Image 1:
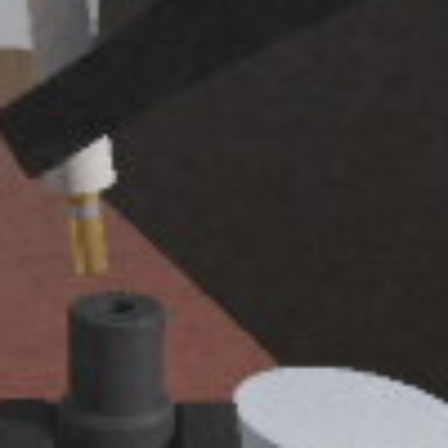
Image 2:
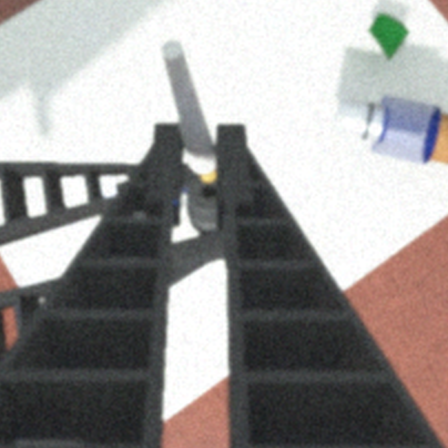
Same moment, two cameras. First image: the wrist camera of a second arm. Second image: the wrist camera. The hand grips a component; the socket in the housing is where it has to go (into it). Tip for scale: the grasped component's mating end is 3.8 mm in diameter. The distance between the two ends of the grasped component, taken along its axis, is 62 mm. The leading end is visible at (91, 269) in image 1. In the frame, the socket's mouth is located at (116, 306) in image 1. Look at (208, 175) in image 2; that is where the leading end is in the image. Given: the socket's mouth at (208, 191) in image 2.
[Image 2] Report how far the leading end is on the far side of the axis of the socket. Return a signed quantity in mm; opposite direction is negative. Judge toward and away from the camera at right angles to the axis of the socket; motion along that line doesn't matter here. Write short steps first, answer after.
Image 2: leading end at (208, 175), socket at (208, 191)
Image 1: leading end at (91, 269), socket at (116, 306)
Let g be the gap along the axis, d the offset away from image 2's camera, and s the offset to the right in image 2
s ≈ 0.6 mm
In image 2 it looks 4.2 mm out along the axis: 0.29 g + 0.96 d = 4.2
In image 1 it looks 4.4 mm out along the axis: 0.94 g + 0.04 d + 0.33 s = 4.4
Solving: g = 4.3 mm, d = 3.1 mm
Answer: 3.1
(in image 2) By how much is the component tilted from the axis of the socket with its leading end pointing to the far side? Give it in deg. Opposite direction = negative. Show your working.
If it were straight, the component would be seen about 18° from end-on
It's seen about 25° from end-on
Its tail end leans 25 - 18 = 7° to the far side, so its leading end points to the near side
Answer: -7
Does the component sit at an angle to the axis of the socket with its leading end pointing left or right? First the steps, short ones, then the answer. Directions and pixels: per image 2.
Leading end at (208, 175)
50 mm back along its center line: (180, 79)
If it were straight, that would be at (200, 100)
The difference has a component of 17.7 px left
At about 4.79 px/mm, that's 17.7 / 4.79 = 3.7 mm
Its tail end leans asin(3.7 / 50) = 4° that way, so its leading end points right
Answer: Right
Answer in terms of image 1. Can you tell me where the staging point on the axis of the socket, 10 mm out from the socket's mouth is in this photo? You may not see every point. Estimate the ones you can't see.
(116, 224)
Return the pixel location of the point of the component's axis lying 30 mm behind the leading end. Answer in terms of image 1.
(58, 12)
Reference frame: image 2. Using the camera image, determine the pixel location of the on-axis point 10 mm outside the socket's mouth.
(207, 180)
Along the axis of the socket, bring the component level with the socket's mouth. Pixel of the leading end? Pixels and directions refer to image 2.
(209, 180)
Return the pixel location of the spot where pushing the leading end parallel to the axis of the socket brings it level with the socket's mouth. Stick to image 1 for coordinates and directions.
(91, 303)
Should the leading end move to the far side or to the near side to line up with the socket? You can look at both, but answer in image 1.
Near side
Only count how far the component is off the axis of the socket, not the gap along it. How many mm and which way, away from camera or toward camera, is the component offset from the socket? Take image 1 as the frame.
0.9 mm away from the camera.
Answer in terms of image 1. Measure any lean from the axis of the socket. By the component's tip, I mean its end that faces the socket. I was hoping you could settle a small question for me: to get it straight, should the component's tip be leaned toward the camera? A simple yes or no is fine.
Yes
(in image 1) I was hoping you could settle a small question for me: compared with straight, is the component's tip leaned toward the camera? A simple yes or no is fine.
No
